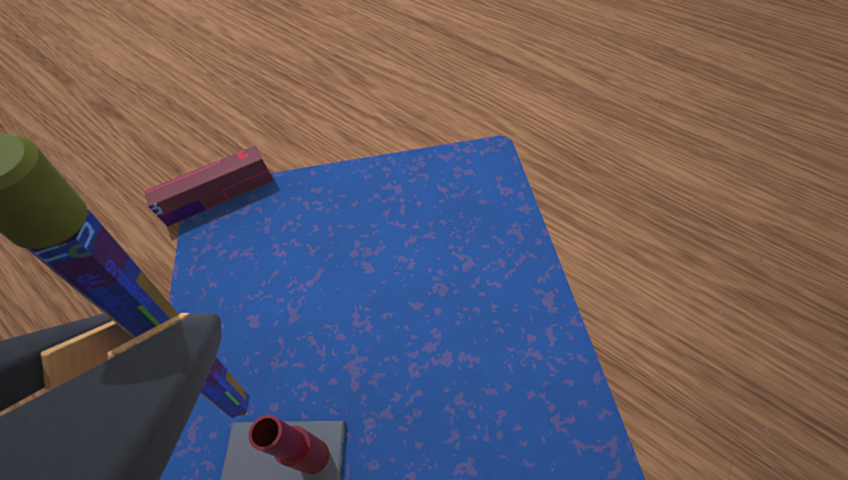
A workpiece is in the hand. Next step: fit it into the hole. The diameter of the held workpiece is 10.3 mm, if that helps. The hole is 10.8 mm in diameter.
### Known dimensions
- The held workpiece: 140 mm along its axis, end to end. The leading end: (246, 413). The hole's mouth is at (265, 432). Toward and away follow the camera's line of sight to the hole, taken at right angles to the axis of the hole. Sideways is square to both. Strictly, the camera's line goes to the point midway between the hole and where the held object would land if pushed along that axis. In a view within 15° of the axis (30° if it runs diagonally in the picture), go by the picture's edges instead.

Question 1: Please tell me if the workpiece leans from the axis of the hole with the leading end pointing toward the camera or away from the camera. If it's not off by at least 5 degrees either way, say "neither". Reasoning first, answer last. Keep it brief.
Leading end at (246, 413)
50 mm back along its center line: (206, 374)
If it were straight, that would be at (179, 377)
The difference has a component of 19.6 px toward the camera
At about 3.02 px/mm, that's 19.6 / 3.02 = 6.5 mm
Its back end leans asin(6.5 / 50) = 7° that way, so its leading end points away from the camera
=> away
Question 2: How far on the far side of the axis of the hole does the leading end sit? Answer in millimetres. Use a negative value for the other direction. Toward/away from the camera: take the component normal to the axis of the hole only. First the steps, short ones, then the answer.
Leading end at (246, 413), hole at (265, 432)
Gap along the axis ≈ 11.9 mm
Pushed straight in, it lands at (257, 419)
Its miss has a component of 13.2 px away from the camera
Scale that way ≈ 2.29 px/mm
Offset = 13.2 / 2.29 = 5.8 mm
=> 5.8
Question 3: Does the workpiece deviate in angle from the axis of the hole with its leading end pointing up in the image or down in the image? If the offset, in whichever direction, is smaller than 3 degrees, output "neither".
down
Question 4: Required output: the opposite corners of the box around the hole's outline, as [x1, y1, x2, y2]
[251, 417, 278, 446]
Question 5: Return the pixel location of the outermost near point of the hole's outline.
(276, 438)
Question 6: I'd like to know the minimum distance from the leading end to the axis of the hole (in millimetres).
6.3 mm
